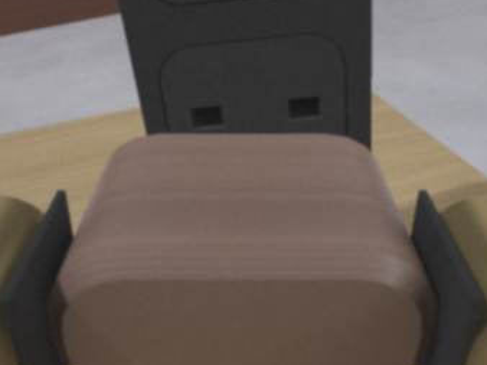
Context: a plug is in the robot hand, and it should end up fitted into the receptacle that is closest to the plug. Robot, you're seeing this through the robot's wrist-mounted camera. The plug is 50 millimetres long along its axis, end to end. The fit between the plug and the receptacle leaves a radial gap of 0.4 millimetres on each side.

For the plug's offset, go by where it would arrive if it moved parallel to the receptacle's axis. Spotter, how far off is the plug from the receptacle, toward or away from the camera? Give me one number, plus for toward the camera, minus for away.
+7.9 mm
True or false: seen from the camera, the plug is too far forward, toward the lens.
True
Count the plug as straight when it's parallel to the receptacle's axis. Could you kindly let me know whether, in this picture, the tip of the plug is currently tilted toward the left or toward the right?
The tip is tilted toward the left.
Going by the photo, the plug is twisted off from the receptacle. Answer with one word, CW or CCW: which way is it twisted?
CW
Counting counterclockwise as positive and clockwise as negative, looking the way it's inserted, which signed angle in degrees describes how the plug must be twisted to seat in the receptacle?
6.4°
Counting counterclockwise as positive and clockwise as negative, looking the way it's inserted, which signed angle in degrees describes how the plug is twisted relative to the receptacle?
-6.4°
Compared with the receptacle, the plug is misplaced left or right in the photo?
Left
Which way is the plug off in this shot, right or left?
It's off to the left.
